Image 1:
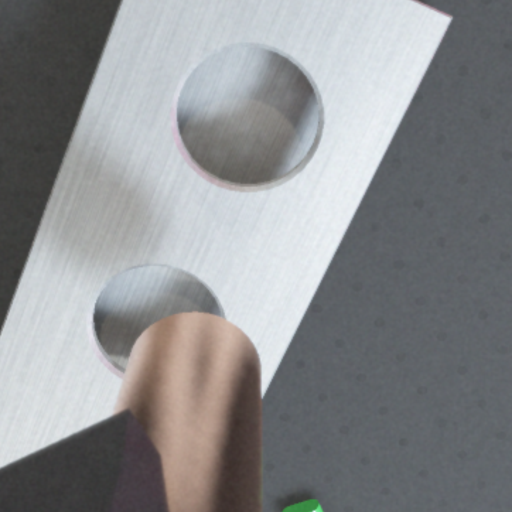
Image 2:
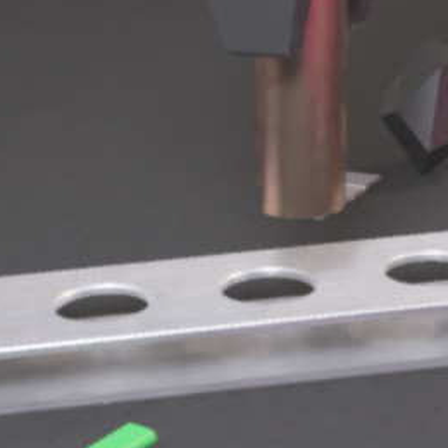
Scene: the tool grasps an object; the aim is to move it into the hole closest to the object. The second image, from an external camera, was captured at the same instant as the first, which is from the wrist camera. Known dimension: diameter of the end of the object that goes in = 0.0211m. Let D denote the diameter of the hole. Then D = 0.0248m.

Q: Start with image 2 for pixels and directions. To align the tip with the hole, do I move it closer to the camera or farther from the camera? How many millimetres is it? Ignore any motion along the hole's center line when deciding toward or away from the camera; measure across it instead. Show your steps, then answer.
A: Image 2: tip at [302, 204], hole at [268, 284]
Image 1: tip at [195, 371], hole at [156, 328]
Let g be the gap along the axis, d the offset away from image 2's camera, and s the offset to the right in image 2
s ≈ 8.9 mm
In image 2 it looks 19.0 mm out along the axis: 0.94 g + 0.35 d = 19.0
In image 1 it looks 7.6 mm across the axis (right is positive): -0.95 d + 0.32 s = 7.6
Solving: g = 22.1 mm, d = -5.0 mm
Answer: farther, 5.0 mm
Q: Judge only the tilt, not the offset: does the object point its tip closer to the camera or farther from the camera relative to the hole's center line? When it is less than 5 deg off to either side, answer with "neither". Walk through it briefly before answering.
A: If it were straight, the object would be seen about 73° from end-on
It's seen about 73° from end-on
Its tail end leans 73 - 73 = 0°
Answer: neither
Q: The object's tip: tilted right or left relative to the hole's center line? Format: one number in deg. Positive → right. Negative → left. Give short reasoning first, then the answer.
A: Tip at [302, 204]
30 mm back along its center line: [301, 77]
If it were straight, that would be at [301, 77]
The difference has a component of 0.0 px left
At about 4.29 px/mm, that's 0.0 / 4.29 = 0.0 mm
Its tail end leans asin(0.0 / 30) = 0° that way
Answer: 0
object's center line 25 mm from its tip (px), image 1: [178, 481]
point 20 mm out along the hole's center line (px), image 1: [140, 389]
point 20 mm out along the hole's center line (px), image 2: [266, 208]
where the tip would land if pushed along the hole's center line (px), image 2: [302, 290]
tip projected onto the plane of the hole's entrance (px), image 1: [204, 305]
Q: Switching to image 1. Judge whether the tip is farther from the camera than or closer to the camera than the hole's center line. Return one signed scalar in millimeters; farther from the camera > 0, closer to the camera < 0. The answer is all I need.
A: -6.4
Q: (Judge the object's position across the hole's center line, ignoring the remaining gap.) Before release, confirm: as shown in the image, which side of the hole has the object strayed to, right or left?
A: Right
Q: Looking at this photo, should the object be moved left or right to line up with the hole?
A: It should be moved left.
